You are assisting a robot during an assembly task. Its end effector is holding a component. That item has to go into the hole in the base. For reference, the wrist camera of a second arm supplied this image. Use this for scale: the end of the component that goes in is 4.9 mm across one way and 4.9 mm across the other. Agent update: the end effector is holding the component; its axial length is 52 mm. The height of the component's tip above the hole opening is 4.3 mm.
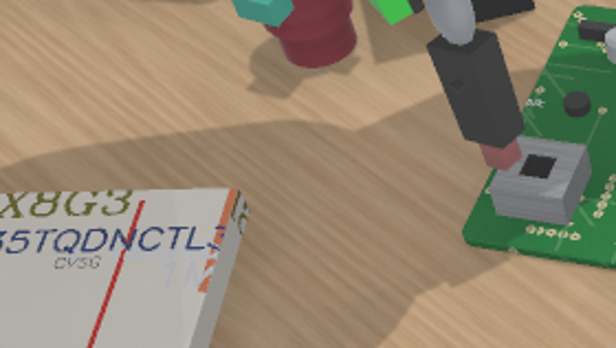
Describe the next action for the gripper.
Tilt the component's tail end 4.0 degrees to the right and 9.8 degrees toward the viewer, pivoting on its lower end. Roll it 16.3 degrees anticlockwise, as seen from its tail end. Move the component 5.8 mm to the right and 1.6 mm away from the viewer. Then slide it straight in.
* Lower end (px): (505, 161)
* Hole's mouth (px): (538, 166)
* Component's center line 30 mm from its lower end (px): (452, 16)
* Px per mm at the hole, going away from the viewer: 3.7
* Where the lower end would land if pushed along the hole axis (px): (509, 178)
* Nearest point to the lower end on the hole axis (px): (533, 149)
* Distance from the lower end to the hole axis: 6.0 mm
